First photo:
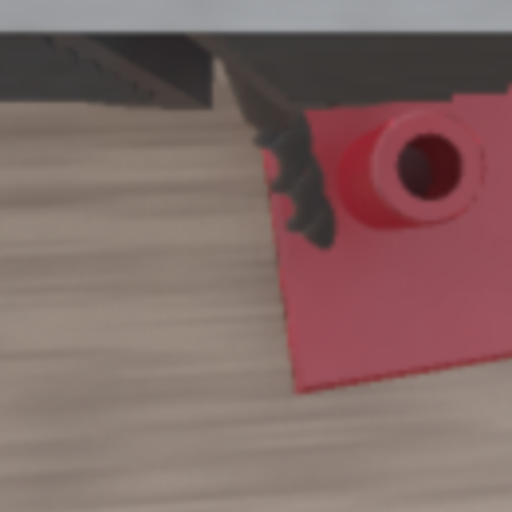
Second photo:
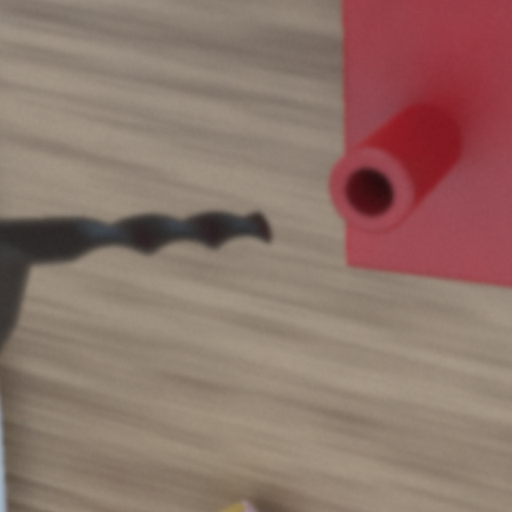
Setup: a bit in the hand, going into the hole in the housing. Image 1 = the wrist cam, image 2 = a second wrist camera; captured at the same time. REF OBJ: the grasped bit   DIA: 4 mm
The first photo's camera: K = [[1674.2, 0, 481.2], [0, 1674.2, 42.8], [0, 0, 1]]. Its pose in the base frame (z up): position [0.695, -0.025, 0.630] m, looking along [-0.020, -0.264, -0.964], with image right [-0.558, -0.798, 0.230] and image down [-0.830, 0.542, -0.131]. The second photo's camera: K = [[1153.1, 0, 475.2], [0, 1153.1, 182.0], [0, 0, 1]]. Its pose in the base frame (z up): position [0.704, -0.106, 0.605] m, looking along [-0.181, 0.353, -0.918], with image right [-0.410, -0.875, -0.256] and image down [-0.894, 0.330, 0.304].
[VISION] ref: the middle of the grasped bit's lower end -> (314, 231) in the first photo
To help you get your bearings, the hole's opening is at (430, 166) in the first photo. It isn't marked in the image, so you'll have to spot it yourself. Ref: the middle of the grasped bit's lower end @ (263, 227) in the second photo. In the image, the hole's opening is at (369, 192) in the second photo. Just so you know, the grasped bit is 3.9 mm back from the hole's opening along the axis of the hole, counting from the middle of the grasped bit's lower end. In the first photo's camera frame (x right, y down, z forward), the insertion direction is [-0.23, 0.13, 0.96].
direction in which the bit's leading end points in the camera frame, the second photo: [0.41, 0.00, 0.91]
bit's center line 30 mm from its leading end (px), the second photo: (55, 240)
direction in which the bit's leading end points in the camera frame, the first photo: [0.00, 0.38, 0.92]
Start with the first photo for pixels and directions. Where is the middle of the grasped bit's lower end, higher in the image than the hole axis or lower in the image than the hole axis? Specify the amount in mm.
lower, 5.5 mm
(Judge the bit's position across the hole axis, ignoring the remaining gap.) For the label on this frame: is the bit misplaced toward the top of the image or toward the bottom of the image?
Bottom
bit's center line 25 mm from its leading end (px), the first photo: (278, 125)
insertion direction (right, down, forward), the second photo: [0.26, -0.30, 0.92]
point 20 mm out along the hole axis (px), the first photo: (486, 149)
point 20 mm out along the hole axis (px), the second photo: (294, 260)
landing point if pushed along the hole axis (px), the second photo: (277, 215)
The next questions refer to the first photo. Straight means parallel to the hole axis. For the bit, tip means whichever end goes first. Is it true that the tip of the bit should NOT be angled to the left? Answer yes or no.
no
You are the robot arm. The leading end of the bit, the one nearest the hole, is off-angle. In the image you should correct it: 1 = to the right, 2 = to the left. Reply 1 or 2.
2
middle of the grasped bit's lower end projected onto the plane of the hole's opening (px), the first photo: (307, 232)
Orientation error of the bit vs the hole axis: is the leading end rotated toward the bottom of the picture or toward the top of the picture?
down
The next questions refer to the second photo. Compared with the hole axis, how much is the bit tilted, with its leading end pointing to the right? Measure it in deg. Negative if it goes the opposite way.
10
